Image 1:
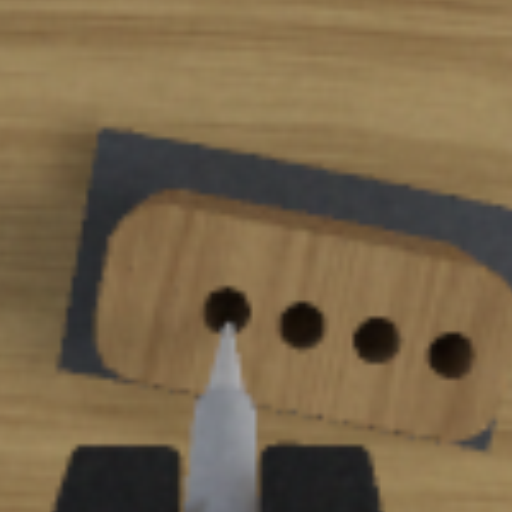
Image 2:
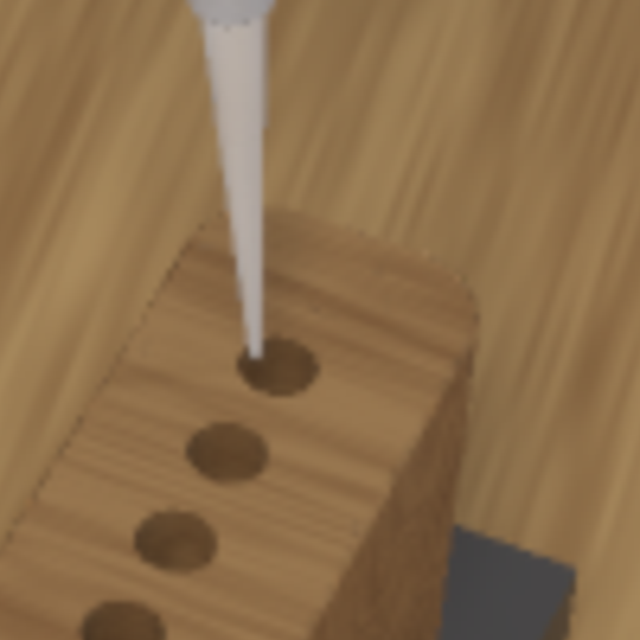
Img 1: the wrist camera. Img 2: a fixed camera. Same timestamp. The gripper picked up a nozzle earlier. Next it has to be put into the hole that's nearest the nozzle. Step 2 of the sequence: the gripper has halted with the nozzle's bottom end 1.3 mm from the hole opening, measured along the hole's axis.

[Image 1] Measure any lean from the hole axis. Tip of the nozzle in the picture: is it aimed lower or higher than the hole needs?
higher
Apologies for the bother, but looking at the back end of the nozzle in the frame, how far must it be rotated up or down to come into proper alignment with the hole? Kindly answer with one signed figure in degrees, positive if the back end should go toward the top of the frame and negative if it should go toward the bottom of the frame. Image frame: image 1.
+7°
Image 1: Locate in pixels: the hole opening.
x=226, y=311
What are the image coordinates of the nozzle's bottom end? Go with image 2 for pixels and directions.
x=255, y=353
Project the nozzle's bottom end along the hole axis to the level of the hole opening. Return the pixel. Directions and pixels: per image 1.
x=228, y=325
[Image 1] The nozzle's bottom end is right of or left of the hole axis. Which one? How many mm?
0.2 mm right
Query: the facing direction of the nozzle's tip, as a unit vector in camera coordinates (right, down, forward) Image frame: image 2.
[0.08, 0.76, 0.64]
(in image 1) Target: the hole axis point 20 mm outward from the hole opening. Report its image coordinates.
x=224, y=332
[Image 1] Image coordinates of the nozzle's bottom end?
x=228, y=326
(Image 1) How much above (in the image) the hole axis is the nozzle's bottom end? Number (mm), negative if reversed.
-1.9
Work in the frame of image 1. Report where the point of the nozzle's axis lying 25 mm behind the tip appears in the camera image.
x=226, y=379
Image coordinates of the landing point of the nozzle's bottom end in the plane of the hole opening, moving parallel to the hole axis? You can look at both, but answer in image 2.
x=254, y=364
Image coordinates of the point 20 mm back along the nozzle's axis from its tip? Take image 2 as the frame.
x=243, y=174
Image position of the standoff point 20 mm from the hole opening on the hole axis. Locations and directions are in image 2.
x=295, y=192
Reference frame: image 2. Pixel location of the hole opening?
x=278, y=366
